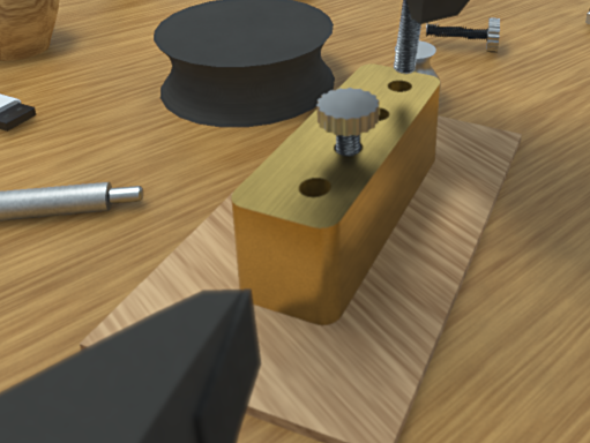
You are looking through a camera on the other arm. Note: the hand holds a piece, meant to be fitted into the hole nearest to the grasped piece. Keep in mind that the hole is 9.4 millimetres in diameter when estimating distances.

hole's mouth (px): (399, 86)
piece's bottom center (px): (404, 68)
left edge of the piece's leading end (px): (393, 67)
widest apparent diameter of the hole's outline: 25 px
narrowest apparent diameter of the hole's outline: 12 px
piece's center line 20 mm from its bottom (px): (410, 21)
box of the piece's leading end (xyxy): [393, 63, 414, 74]
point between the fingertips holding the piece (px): (413, 5)
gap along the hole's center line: 8.9 mm
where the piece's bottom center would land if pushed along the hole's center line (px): (403, 90)
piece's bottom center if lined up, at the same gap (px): (400, 65)

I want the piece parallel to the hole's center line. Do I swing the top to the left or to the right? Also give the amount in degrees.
left, 5 degrees

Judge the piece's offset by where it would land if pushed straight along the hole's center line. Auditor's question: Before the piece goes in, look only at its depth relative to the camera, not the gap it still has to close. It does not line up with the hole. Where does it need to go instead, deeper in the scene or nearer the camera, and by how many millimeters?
Deeper in the scene, 3.1 mm

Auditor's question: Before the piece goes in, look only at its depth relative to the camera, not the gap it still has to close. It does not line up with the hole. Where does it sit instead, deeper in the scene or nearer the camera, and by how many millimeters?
Nearer the camera, 3.1 mm
